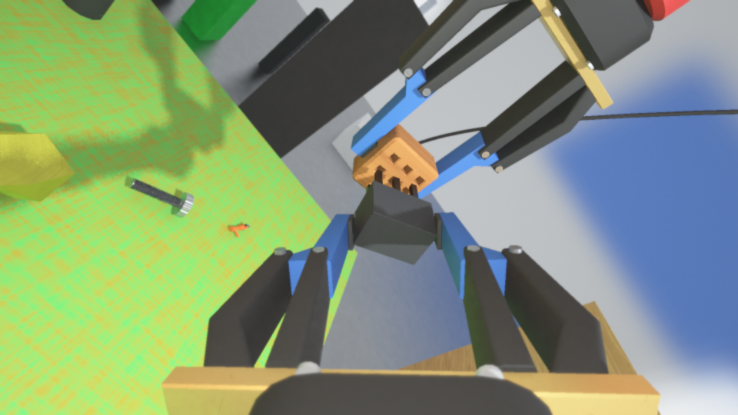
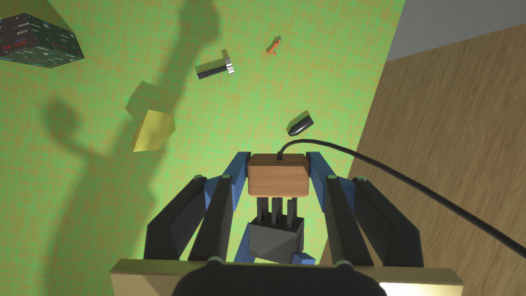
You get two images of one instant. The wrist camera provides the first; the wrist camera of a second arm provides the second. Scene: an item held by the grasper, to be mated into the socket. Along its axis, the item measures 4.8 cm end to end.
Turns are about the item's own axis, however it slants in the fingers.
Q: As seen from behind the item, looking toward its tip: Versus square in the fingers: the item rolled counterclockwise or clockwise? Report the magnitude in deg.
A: Clockwise, 29 degrees
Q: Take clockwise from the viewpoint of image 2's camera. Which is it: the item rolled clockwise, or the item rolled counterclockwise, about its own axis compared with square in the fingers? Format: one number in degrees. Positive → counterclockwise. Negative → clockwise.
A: 29
